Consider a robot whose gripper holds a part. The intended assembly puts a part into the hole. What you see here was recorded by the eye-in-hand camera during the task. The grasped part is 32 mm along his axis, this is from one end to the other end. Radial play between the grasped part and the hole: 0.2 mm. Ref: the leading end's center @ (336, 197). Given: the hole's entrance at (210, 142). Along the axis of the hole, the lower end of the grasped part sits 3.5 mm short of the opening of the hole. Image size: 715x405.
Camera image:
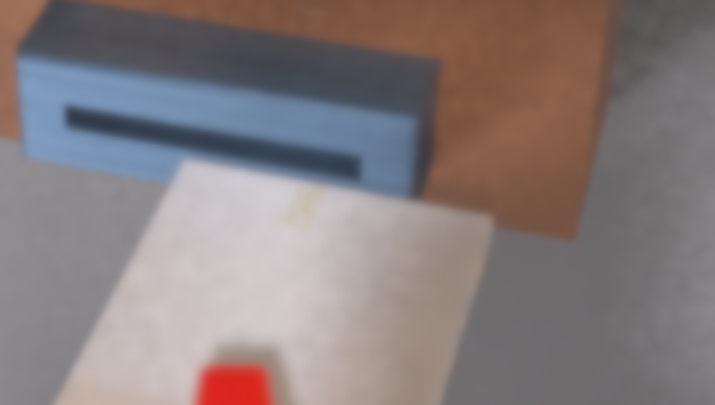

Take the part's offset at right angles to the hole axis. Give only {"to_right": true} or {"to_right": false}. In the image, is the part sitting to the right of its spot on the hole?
{"to_right": true}
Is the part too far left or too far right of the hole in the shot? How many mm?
Right, 10.6 mm
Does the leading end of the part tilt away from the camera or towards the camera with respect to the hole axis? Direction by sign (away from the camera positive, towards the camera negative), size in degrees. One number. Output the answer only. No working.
0
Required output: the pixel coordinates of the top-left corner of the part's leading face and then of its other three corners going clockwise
(185, 158), (493, 215), (491, 237), (186, 179)
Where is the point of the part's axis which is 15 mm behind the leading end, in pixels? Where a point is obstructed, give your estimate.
(282, 324)
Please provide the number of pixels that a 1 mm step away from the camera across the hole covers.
9.8
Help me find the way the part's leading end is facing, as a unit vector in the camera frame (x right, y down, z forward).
[0.29, -0.60, 0.75]
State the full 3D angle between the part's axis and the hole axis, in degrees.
0 deg
